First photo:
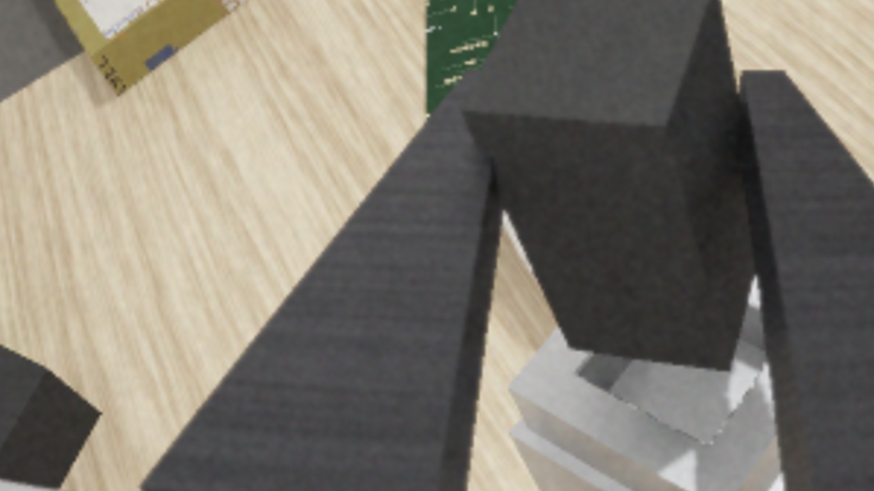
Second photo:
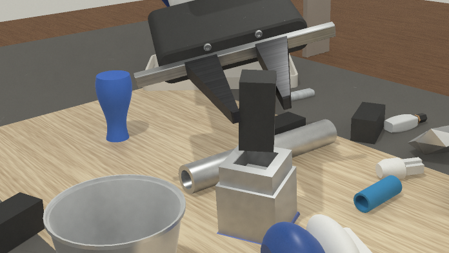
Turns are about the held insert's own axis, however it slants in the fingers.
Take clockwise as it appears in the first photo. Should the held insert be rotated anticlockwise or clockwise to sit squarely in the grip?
Anticlockwise
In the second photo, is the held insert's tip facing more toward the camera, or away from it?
Away
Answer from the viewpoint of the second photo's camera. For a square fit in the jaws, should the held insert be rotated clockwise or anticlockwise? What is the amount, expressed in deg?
16° anticlockwise
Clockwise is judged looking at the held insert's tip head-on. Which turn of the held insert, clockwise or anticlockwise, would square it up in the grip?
Clockwise
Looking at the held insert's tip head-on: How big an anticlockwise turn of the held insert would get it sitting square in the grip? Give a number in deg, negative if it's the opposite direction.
-16
